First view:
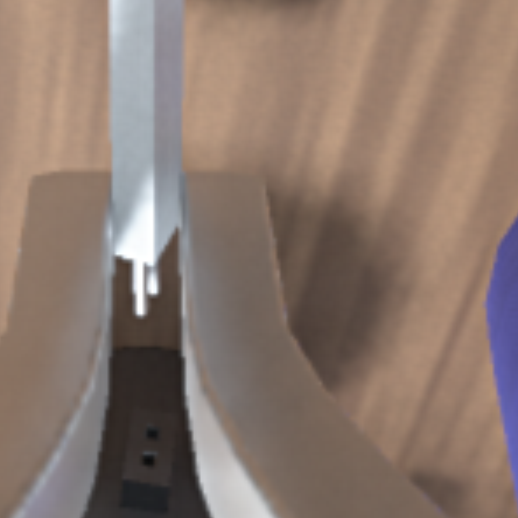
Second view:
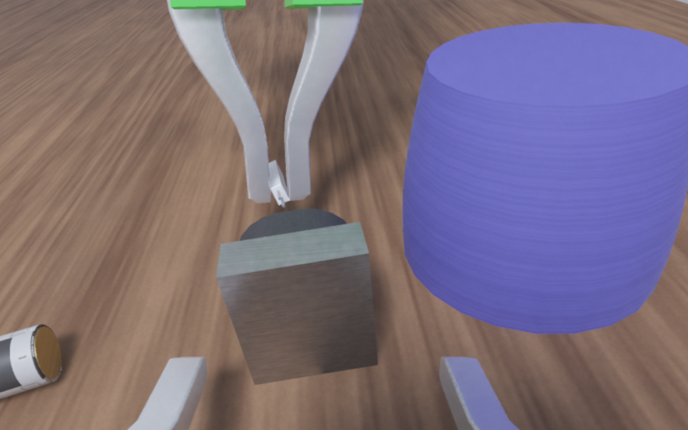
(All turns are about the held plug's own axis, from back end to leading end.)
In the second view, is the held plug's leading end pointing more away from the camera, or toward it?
toward
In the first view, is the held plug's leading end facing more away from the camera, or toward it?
away
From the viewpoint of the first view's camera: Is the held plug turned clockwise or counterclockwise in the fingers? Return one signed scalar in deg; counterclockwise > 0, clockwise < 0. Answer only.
-22
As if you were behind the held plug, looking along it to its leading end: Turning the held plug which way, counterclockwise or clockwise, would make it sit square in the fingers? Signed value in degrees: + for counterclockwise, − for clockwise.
22
